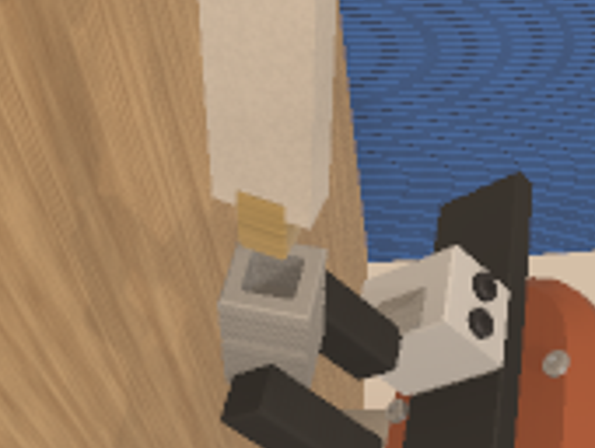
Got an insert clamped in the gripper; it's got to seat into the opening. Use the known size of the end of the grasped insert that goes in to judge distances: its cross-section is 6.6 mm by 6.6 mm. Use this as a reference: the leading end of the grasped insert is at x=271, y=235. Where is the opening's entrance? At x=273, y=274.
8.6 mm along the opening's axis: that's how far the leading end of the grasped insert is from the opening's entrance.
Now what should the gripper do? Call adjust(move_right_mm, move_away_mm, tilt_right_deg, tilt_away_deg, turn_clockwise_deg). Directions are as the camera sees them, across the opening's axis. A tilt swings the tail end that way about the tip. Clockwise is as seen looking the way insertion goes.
adjust(0.1, 0.1, 0, 0, -10)
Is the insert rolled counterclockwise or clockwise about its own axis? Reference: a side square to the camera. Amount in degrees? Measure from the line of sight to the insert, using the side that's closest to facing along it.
24.4 degrees clockwise
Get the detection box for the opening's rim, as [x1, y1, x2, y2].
[239, 248, 305, 300]
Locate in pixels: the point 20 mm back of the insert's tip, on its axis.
x=269, y=129
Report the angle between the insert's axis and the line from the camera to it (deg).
38.4
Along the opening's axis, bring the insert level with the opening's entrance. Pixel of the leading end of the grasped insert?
x=272, y=274
